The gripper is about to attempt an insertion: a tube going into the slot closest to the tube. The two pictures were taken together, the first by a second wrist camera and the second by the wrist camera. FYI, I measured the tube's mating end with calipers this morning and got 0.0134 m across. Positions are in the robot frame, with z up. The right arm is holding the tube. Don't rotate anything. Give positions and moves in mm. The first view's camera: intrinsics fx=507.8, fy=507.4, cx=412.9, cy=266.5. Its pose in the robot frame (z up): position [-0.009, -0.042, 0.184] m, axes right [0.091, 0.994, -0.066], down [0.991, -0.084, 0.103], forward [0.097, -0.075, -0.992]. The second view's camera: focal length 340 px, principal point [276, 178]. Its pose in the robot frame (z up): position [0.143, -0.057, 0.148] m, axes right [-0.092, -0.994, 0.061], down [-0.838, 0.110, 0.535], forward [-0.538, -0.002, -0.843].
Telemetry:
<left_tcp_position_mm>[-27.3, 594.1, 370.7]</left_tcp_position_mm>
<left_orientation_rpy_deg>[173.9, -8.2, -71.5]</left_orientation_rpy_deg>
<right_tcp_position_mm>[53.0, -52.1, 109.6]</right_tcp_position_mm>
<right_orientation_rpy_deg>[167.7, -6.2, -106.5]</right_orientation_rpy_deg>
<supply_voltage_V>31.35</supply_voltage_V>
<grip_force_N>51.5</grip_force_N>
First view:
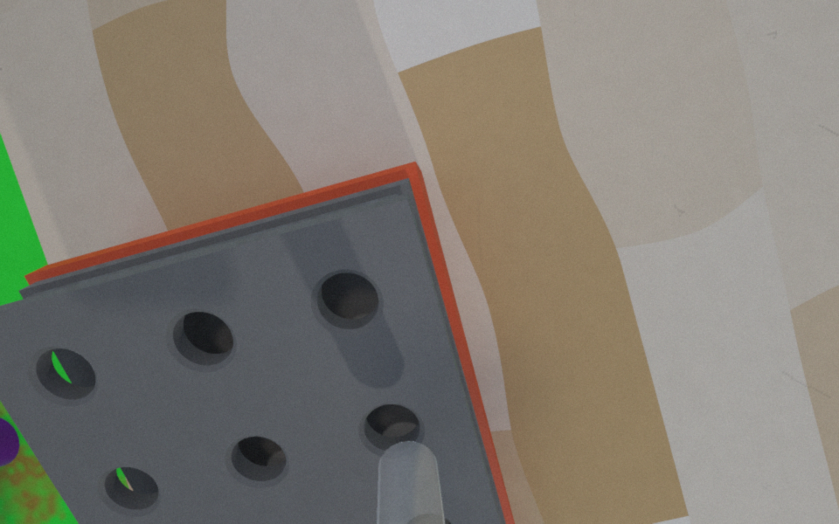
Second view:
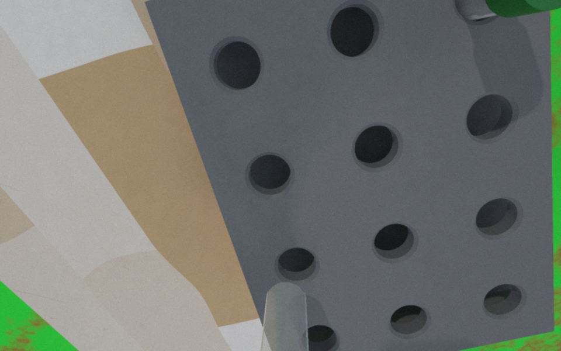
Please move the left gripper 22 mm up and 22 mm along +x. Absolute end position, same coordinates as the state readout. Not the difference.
[-5.3, 594.1, 392.7]
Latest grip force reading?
51.5 N
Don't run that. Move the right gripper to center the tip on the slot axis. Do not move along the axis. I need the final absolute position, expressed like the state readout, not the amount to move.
[54.7, -56.7, 109.4]
